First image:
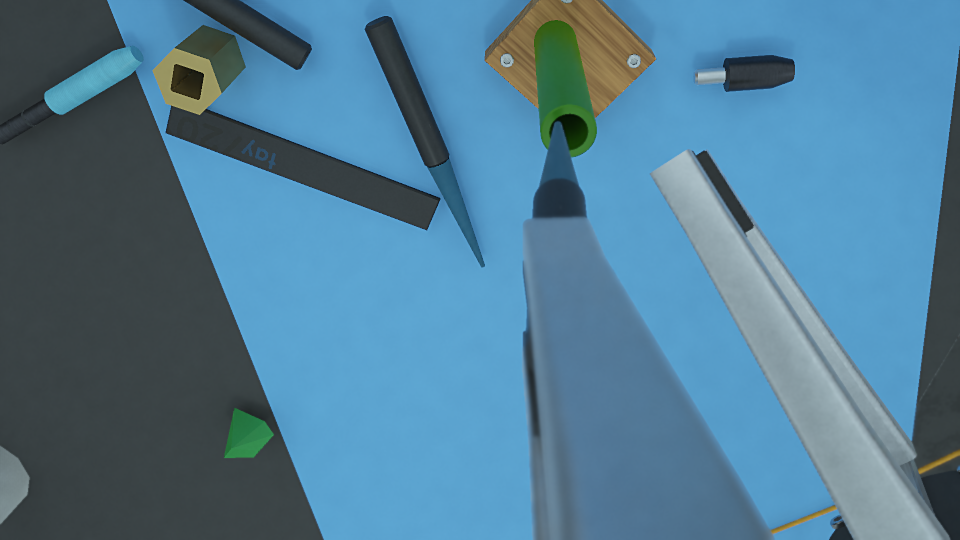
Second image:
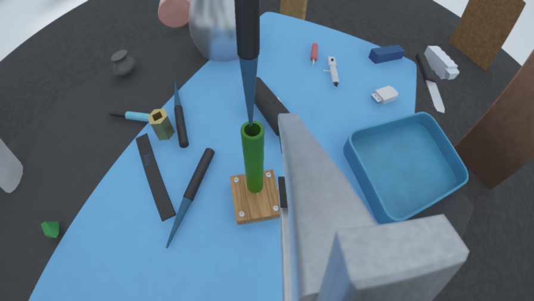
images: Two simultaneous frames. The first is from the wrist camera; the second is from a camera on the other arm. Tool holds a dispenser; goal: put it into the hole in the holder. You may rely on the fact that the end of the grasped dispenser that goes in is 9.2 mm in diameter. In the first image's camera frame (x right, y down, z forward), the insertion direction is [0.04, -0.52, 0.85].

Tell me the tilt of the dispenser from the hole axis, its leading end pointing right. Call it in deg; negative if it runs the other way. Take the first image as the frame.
+1.8
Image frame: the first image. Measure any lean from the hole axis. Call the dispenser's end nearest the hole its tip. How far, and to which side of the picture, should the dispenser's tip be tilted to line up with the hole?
1.8° to the left
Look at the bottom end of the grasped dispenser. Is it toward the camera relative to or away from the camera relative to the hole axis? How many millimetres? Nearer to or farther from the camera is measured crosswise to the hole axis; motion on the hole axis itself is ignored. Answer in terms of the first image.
Toward, 2.5 mm
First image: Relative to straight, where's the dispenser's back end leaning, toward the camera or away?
It's leaning toward the camera.
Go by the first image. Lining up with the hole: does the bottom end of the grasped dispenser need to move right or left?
Right
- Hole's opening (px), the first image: (568, 132)
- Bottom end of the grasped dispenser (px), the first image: (557, 124)
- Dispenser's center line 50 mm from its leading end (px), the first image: (559, 203)
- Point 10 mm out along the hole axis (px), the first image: (571, 147)
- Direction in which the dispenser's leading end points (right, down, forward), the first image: [0.08, -0.47, 0.88]
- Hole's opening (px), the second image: (252, 129)
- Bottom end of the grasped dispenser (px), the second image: (250, 124)
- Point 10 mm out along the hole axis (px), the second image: (251, 118)
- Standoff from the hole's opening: 0.2 mm
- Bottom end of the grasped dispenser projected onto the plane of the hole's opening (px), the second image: (250, 125)
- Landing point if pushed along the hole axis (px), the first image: (557, 124)
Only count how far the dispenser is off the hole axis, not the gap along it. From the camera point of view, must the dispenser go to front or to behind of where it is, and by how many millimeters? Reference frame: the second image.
To front, 3.4 mm
